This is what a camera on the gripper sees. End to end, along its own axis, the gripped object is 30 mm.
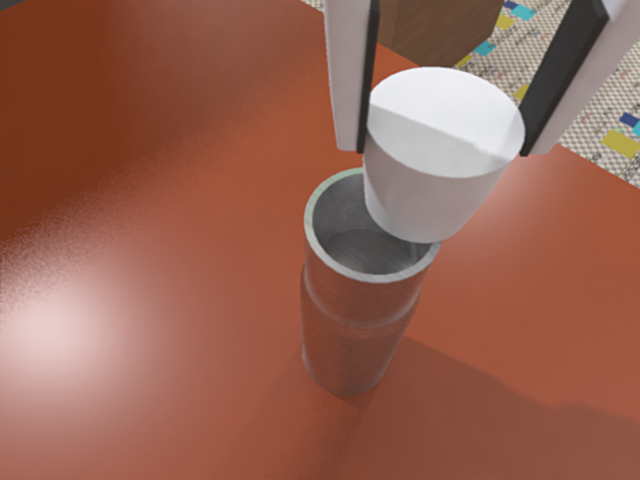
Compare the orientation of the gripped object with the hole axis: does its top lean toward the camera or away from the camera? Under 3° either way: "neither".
neither
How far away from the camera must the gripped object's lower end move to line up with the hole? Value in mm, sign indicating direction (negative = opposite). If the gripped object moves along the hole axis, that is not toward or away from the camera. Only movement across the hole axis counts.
-10.6
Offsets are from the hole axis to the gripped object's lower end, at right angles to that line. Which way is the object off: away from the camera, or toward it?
away
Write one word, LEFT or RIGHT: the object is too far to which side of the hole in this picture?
RIGHT
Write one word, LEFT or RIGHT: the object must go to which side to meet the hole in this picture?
LEFT
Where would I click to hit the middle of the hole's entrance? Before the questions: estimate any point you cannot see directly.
(373, 220)
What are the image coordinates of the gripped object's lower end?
(417, 199)
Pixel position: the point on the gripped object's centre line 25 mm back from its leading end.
(438, 133)
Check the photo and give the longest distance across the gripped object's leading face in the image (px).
105 px
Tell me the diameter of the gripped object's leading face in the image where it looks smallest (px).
80 px
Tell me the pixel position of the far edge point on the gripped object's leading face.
(426, 162)
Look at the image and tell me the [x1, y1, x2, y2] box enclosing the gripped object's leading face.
[365, 160, 469, 242]
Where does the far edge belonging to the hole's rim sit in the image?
(387, 175)
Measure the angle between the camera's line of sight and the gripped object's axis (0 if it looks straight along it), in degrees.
40.0°
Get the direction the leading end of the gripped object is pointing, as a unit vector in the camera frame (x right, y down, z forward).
[-0.02, 0.54, 0.84]
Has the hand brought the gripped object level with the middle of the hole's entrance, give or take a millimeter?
yes
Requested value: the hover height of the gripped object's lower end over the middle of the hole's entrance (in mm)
0.3 mm
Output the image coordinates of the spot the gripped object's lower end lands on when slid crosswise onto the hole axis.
(373, 219)
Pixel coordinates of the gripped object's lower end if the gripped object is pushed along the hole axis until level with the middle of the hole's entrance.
(416, 199)
